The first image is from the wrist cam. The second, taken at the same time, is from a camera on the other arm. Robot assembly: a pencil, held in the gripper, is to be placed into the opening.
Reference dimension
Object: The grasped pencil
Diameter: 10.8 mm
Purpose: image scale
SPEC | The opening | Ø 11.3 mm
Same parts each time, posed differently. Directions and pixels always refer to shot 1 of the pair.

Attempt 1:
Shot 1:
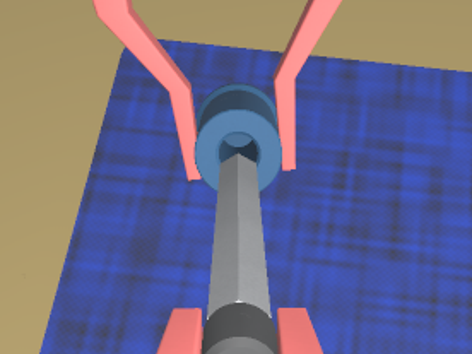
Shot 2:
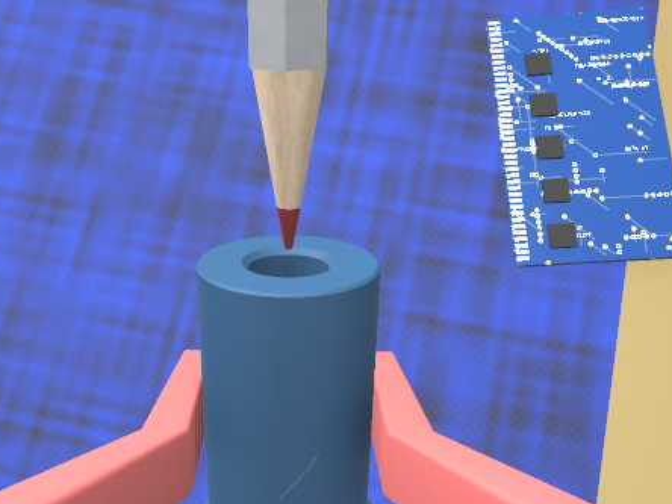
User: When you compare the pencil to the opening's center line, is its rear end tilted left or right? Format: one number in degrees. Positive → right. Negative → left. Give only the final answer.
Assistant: 0
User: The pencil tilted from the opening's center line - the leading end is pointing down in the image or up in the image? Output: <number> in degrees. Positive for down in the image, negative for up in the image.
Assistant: 0
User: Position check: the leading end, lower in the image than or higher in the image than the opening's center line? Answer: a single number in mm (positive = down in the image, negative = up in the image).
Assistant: 0.0
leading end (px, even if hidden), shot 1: [238, 155]
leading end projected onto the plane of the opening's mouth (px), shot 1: [238, 154]

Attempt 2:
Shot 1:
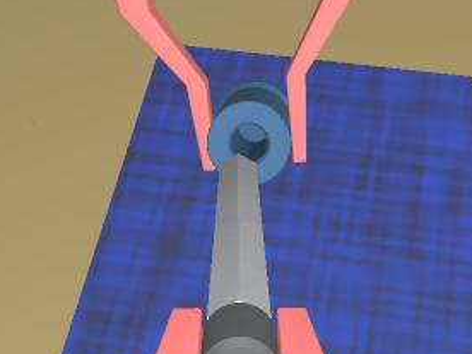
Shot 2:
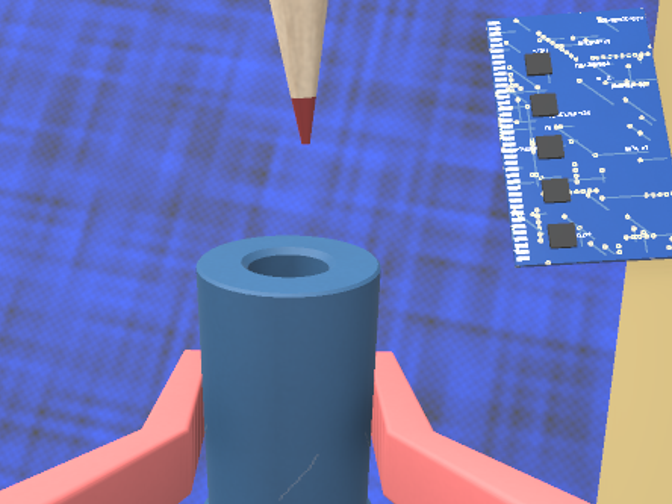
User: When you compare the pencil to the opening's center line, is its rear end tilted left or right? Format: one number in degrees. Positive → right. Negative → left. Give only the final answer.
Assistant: 4
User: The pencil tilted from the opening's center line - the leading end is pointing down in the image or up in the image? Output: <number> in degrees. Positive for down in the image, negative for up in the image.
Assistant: -1
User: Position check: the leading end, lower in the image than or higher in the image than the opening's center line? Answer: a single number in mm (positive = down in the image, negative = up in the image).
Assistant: 0.7
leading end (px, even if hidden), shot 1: [238, 155]
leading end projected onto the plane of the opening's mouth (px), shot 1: [241, 146]
